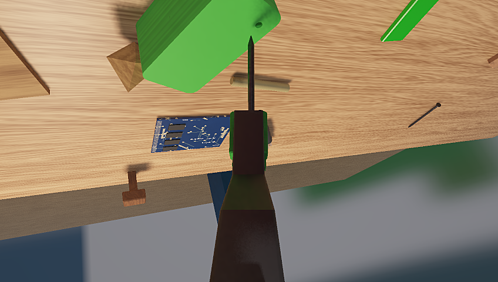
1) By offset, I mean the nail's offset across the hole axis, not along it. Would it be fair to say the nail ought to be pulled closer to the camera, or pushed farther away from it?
pulled
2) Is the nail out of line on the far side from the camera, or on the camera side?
On the far side from the camera, 1.0 mm.
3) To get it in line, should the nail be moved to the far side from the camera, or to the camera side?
To the camera side, 1.0 mm.
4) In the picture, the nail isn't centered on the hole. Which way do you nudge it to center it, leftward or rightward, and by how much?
Rightward, 4.4 mm
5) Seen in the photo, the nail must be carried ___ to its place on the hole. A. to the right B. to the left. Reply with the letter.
A
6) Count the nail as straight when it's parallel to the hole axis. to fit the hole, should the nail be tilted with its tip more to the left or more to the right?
left
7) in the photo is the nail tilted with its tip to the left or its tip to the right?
right
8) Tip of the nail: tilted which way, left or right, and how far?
18° to the right
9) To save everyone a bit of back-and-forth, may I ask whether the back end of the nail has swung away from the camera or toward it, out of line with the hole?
Away
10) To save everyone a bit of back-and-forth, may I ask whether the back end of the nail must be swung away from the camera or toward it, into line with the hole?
Toward
